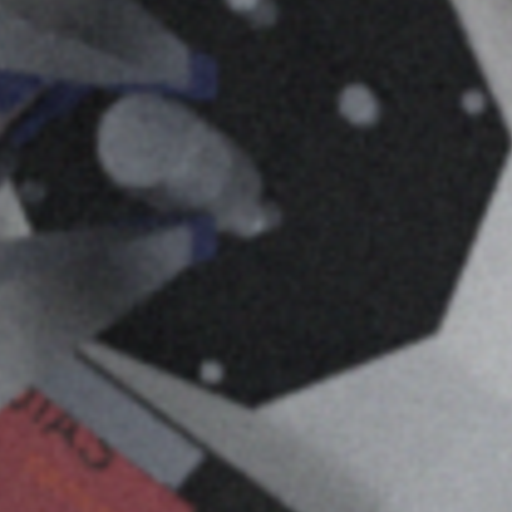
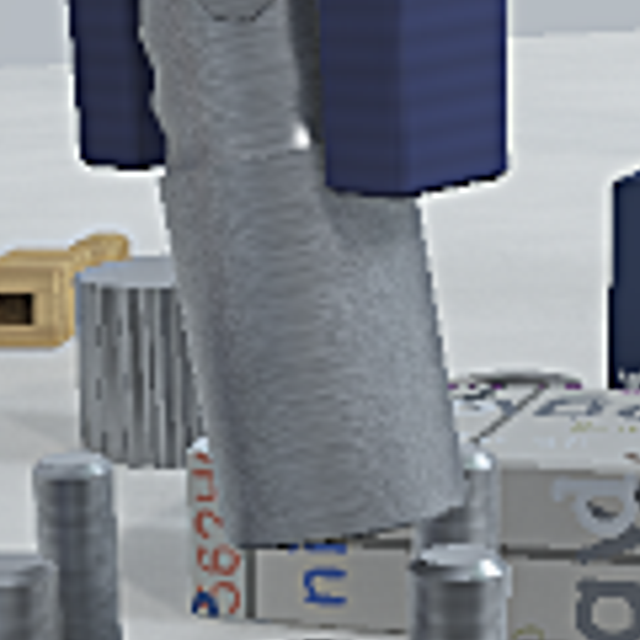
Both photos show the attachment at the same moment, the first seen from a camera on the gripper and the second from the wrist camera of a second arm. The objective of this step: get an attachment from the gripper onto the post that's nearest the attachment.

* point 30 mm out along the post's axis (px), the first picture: (210, 226)
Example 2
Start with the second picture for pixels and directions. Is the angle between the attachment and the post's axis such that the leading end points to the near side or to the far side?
near side
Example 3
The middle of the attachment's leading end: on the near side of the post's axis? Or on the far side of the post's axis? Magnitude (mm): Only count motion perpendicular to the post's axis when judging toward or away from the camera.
far side, 1.1 mm
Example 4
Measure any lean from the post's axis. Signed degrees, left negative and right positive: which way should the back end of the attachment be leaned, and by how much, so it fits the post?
+8.9°
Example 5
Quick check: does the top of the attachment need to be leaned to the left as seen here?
No.
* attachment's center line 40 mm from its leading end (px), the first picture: (152, 145)
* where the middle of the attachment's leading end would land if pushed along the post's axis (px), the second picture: (346, 552)
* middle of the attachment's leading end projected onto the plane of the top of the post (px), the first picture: (220, 188)
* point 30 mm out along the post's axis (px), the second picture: (456, 88)
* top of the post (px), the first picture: (244, 219)
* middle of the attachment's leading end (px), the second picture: (345, 520)
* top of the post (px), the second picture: (457, 554)
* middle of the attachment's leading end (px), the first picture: (218, 188)
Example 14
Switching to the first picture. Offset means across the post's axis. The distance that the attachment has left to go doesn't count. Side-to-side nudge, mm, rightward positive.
4.6 mm
